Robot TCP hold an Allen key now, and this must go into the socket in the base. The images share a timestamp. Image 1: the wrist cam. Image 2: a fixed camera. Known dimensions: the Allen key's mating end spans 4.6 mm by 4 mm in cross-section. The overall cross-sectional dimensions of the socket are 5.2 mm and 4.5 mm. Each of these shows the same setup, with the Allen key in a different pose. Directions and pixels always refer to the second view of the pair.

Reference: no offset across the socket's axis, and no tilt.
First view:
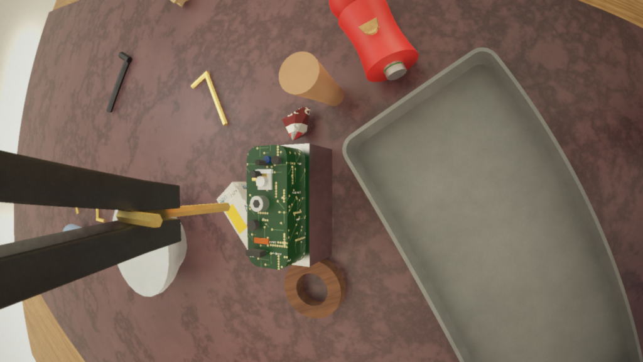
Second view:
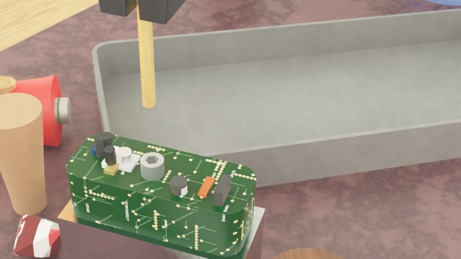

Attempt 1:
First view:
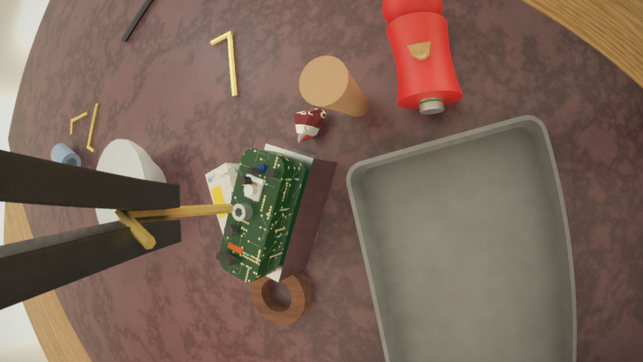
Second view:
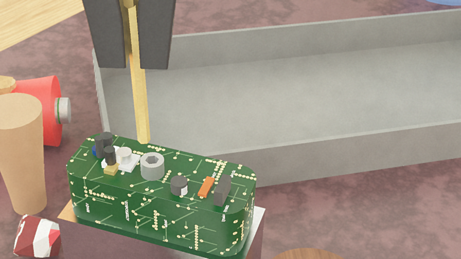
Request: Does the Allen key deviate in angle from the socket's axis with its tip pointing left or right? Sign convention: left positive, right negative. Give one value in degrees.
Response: -1
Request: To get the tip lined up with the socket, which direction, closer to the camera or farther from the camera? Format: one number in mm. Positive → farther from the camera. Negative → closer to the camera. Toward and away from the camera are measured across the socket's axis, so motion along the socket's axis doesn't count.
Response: -2
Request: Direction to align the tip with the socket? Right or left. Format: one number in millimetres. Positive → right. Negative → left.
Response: 3
